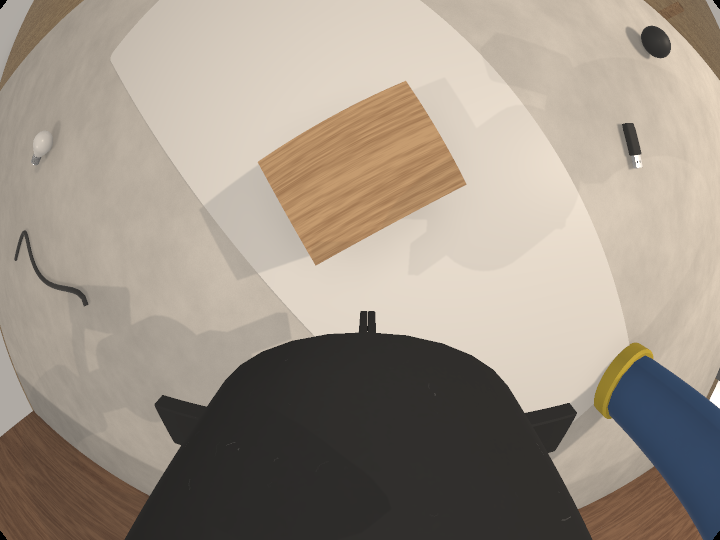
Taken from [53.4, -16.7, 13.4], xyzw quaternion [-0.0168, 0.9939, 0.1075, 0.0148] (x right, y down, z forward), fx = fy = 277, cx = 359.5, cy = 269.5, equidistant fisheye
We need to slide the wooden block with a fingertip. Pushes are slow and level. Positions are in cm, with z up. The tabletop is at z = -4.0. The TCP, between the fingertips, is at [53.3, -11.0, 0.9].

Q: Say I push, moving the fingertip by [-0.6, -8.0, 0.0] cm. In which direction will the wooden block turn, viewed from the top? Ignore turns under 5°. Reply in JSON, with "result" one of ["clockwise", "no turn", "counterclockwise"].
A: {"result": "counterclockwise"}
